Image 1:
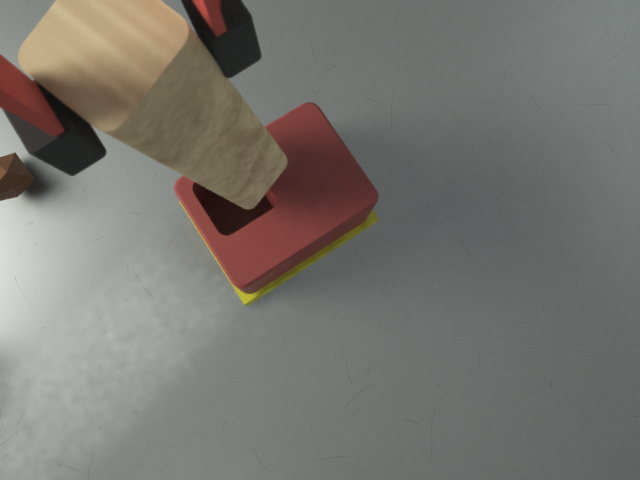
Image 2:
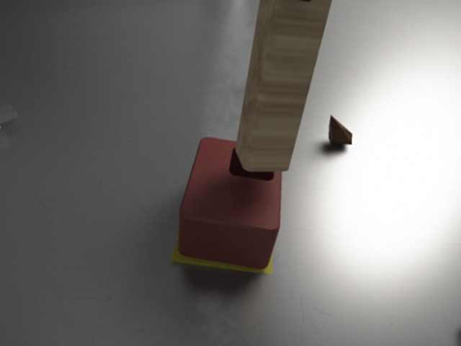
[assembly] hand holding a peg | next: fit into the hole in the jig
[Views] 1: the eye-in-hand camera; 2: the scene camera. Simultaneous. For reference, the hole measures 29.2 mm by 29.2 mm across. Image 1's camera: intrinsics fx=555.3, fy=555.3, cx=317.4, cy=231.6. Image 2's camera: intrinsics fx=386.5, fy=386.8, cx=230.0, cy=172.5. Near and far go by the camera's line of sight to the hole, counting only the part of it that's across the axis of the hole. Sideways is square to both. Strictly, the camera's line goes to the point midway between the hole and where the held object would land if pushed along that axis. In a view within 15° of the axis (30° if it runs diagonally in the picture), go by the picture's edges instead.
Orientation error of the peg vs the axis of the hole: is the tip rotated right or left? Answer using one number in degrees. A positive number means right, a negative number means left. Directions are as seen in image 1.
10

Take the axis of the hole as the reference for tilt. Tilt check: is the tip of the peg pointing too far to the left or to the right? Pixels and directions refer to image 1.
right

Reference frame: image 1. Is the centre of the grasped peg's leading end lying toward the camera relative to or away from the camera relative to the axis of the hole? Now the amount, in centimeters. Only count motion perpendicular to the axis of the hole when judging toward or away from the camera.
away, 0.6 cm

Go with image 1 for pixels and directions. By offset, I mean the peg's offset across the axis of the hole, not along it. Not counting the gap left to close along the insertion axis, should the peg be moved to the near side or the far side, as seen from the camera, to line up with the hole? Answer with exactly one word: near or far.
near

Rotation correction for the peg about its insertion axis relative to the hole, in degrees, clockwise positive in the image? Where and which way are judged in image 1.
+18

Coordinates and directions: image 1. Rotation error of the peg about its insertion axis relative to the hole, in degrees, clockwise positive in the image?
-18

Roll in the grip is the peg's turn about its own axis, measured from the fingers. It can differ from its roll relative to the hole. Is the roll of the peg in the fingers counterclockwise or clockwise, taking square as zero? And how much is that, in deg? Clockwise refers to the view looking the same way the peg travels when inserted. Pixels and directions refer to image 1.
counterclockwise, 18 degrees
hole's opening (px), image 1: (234,194)
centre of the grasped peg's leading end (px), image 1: (244,166)
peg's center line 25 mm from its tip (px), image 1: (228,152)
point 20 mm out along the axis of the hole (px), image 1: (228,182)
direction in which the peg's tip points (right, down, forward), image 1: [0.11, 0.09, 0.99]
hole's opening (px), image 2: (252,163)
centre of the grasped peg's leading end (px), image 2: (261,158)
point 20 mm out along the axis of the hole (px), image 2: (257,139)
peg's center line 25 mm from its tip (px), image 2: (269,121)
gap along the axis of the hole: 1.3 cm
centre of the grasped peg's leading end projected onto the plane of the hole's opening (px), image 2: (258,174)
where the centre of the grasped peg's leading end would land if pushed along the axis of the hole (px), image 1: (247,175)

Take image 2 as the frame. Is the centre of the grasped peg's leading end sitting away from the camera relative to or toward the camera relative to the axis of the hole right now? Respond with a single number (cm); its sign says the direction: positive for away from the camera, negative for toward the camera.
-0.9

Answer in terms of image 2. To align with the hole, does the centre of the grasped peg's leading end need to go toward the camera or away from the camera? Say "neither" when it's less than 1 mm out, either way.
away
